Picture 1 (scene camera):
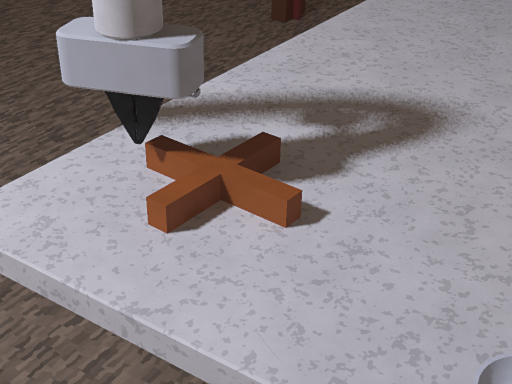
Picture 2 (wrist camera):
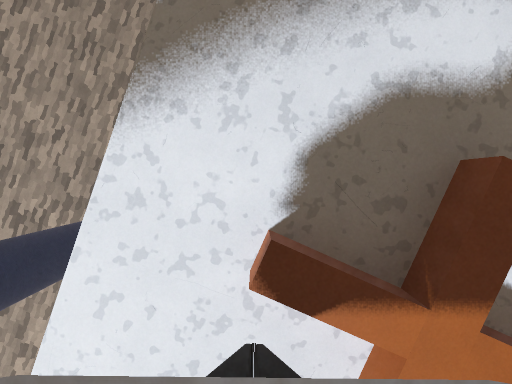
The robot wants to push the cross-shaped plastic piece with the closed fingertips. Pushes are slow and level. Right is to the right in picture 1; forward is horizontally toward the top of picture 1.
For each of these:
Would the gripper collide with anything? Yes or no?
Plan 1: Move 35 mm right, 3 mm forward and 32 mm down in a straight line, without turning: Yes
